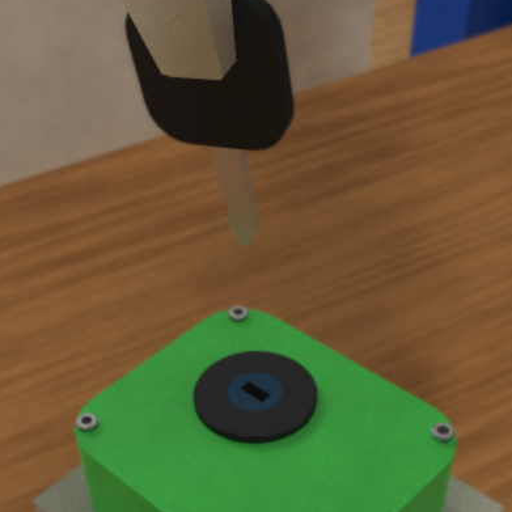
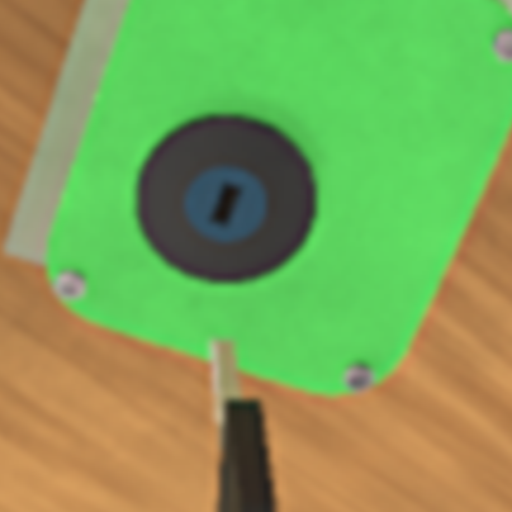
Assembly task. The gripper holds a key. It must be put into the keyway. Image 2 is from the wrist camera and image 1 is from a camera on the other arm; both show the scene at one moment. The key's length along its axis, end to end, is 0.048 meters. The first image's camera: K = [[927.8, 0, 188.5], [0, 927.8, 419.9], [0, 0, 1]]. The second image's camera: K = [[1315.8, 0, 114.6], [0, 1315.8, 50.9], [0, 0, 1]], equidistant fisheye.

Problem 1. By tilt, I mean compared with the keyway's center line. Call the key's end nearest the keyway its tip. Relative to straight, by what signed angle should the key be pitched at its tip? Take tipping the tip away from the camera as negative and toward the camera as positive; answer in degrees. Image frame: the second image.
-6°
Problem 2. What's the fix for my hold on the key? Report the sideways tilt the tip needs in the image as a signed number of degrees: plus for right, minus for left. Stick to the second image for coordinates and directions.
6°
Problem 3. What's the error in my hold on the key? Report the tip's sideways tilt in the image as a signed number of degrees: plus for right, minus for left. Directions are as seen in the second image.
-6°
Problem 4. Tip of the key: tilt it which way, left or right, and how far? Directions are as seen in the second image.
6° to the right
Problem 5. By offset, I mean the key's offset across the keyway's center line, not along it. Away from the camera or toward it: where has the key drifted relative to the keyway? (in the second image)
Away from it
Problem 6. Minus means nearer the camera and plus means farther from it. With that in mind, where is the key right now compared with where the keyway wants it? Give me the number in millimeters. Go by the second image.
+0.9 mm
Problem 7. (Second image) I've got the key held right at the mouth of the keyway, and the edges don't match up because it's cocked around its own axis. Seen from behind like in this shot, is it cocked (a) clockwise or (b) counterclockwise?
b
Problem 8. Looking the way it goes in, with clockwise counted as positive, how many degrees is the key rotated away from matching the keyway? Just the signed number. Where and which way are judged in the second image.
-18
